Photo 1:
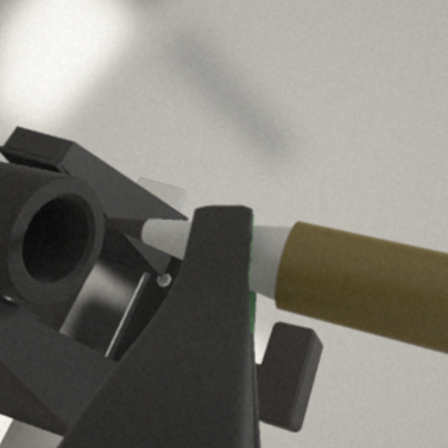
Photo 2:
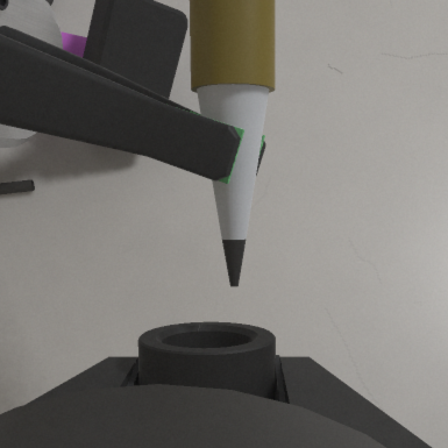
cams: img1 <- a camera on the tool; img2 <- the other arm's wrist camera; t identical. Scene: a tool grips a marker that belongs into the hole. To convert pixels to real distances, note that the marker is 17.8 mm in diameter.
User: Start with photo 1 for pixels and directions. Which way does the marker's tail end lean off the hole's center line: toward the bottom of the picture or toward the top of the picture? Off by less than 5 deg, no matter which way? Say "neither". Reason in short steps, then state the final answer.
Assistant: Leading end at [106, 221]
50 mm back along its center line: [328, 274]
If it were straight, that would be at [328, 272]
The difference has a component of 2.1 px toward the bottom of the picture
At about 5.2 px/mm, that's 2.1 / 5.2 = 0.4 mm
Its tail end leans asin(0.4 / 50) = 0° that way
Answer: neither
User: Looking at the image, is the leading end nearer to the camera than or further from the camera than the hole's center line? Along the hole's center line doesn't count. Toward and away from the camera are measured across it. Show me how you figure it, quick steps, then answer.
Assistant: Photo 1: leading end at [106, 221], hole at [62, 241]
Photo 2: leading end at [234, 286], hole at [207, 335]
Let g be the gap along the axis, d the offset away from photo 1's camera, and s the offset downward in photo 1
s ≈ -6.7 mm
In photo 1 it looks 7.2 mm out along the axis: 0.78 g + 0.63 d + 0.02 s = 7.2
In photo 2 it looks 10.8 mm out along the axis: 0.97 g - 0.22 d - 0.06 s = 10.8
Solving: g = 10.4 mm, d = -1.3 mm
Answer: Nearer
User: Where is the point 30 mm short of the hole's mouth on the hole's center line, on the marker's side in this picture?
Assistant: [181, 271]
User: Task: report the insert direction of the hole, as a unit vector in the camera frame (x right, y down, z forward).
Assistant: [-0.95, -0.20, 0.25]
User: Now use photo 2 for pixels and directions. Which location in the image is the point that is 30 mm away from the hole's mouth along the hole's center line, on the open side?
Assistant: [206, 197]
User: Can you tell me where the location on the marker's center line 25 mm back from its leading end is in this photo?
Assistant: [233, 171]
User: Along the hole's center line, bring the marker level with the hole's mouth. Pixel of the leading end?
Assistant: [234, 332]
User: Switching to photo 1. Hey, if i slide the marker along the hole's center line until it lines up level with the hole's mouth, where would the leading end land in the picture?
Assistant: [67, 212]
